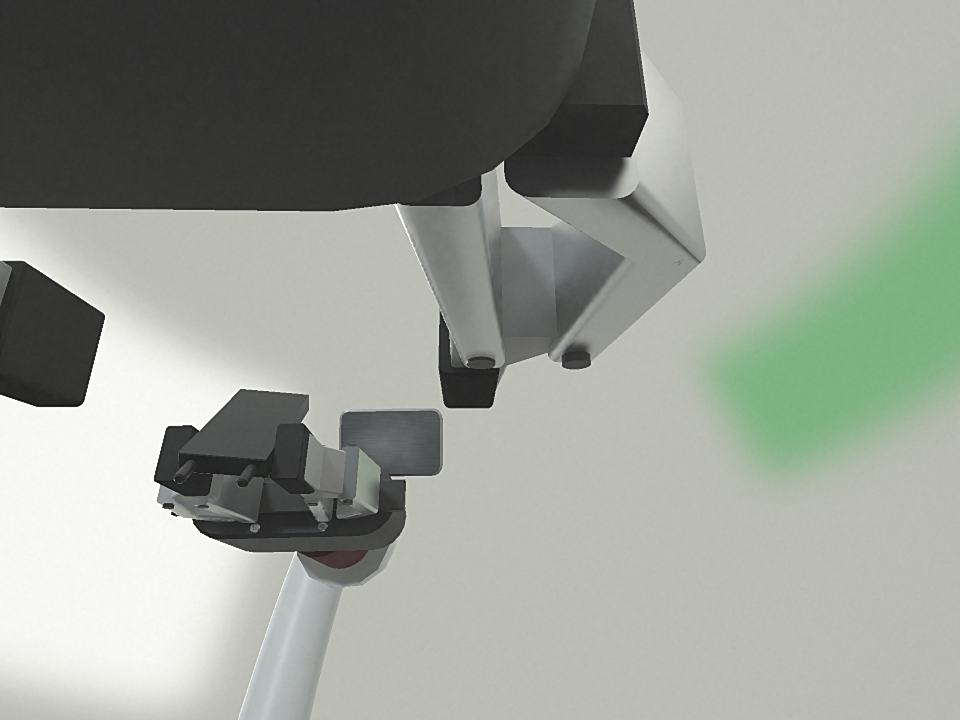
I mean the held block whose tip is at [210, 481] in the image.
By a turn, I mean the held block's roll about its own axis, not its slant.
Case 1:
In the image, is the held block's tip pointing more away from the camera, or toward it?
toward

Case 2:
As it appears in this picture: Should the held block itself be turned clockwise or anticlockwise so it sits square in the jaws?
anticlockwise
